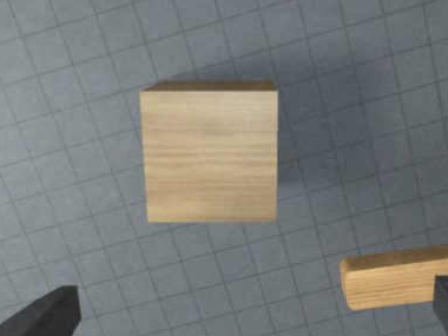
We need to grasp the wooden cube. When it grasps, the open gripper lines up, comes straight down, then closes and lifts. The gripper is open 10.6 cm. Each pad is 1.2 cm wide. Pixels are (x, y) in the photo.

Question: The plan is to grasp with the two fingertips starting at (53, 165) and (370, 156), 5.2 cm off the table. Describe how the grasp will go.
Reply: The fingers miss it, and close on air.
